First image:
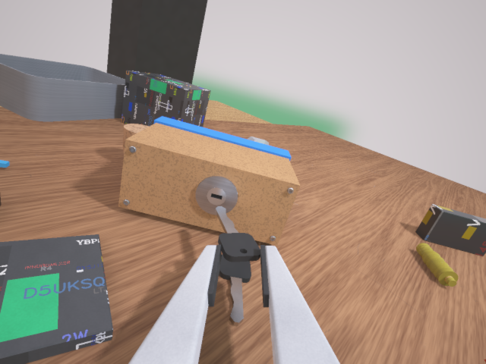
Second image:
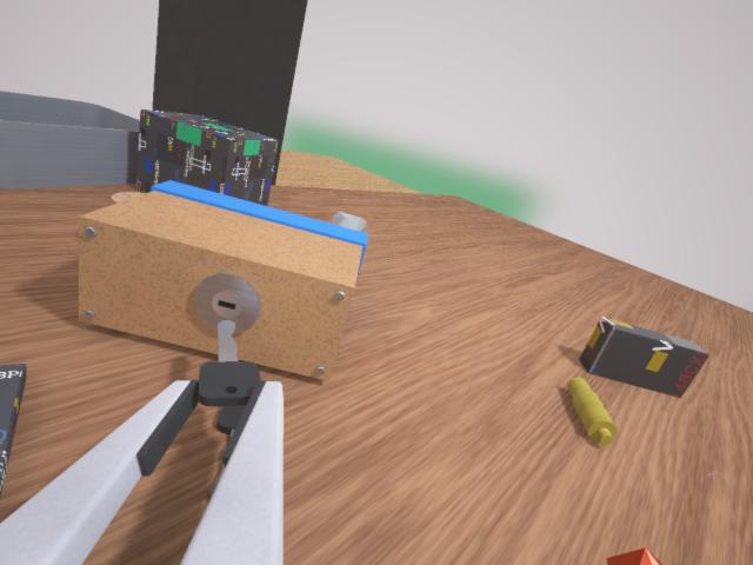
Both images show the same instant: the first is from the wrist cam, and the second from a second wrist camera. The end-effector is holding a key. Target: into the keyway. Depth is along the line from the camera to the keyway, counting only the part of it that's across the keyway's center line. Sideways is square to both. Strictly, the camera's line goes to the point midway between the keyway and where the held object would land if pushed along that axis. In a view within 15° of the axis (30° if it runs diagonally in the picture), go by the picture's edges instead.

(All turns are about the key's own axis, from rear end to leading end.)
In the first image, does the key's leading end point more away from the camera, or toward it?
Away
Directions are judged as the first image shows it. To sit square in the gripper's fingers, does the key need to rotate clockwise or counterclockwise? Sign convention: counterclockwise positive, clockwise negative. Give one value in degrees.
14
